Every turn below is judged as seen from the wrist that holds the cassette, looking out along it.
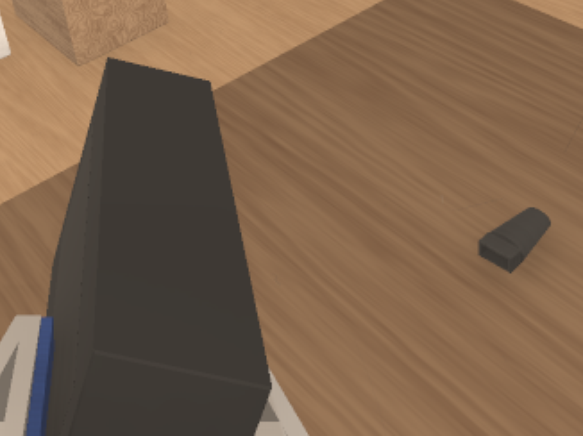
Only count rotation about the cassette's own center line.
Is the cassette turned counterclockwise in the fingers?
no
